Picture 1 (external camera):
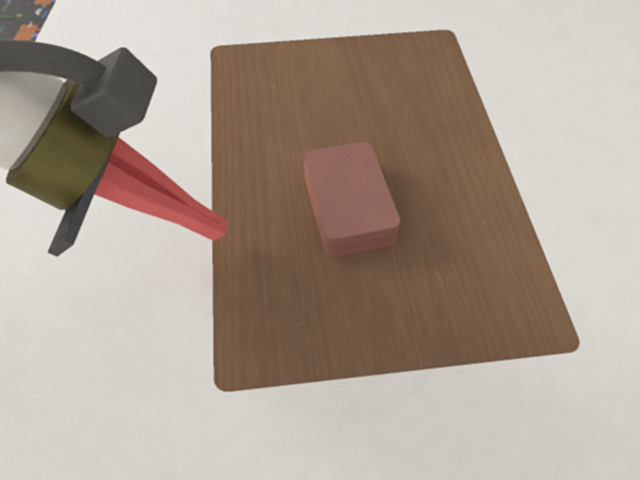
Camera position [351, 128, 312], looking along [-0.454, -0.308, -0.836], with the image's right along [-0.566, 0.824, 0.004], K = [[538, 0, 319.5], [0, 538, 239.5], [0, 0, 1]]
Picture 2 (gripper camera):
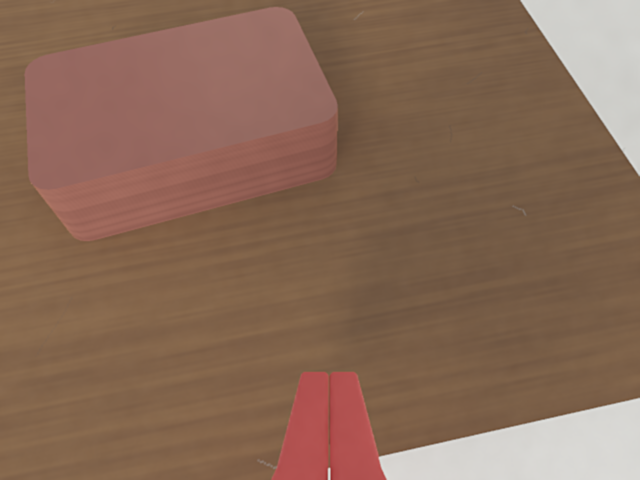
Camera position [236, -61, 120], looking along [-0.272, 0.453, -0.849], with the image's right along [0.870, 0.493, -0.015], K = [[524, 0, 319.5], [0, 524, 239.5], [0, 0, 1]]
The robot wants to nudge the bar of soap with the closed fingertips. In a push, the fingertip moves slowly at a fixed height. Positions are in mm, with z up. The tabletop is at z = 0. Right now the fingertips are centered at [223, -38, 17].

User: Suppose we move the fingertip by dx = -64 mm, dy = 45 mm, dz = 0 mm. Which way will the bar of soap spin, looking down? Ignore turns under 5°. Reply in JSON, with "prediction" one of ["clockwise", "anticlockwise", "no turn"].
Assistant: {"prediction": "no turn"}

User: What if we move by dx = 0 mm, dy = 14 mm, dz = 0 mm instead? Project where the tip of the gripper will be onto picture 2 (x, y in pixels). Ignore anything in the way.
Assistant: [362, 345]
